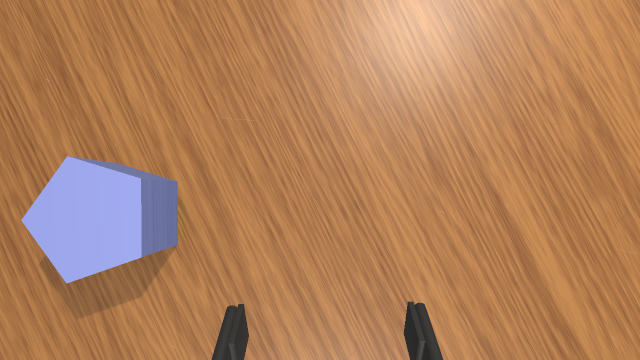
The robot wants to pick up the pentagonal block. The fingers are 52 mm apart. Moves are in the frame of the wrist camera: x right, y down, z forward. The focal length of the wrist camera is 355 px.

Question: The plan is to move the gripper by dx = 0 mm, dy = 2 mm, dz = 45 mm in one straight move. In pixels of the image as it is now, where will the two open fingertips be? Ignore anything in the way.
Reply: (268, 284) and (382, 282)

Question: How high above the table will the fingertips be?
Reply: 21 mm

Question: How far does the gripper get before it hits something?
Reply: All the way
